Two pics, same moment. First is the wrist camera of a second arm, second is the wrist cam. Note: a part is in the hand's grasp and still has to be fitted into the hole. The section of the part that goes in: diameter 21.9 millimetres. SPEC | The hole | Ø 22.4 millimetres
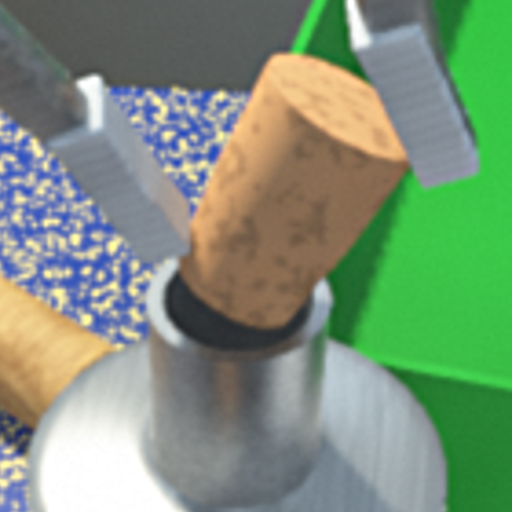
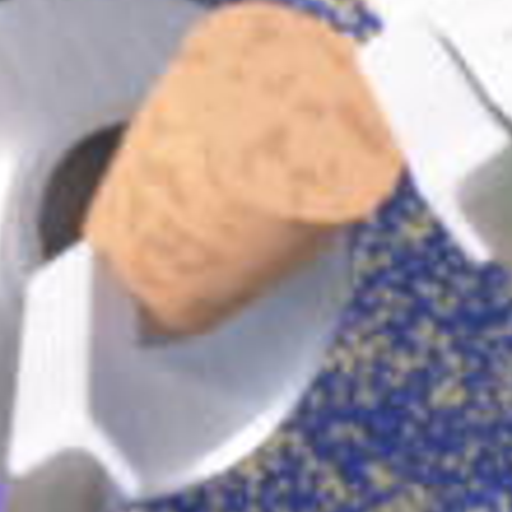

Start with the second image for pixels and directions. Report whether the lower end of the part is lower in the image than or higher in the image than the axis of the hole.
lower

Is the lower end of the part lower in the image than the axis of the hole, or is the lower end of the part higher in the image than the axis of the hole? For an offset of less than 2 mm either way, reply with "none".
lower

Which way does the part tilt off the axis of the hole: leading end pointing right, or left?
left

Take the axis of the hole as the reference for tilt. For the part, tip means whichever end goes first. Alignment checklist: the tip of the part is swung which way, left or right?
left

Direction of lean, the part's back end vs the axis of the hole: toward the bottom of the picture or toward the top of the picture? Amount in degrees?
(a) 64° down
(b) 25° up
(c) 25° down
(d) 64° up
b
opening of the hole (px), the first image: (238,298)
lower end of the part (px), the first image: (234,285)
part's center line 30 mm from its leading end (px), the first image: (342,110)
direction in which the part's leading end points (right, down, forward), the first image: [-0.42, 0.70, 0.58]
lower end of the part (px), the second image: (163,255)
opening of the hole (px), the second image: (138,222)
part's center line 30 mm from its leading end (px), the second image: (288,111)
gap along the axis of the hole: 6.2 mm
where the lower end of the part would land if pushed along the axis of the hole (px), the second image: (155,256)
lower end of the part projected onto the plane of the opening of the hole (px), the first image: (233,317)

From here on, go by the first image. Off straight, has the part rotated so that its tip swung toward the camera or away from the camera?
Toward the camera

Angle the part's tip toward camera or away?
away
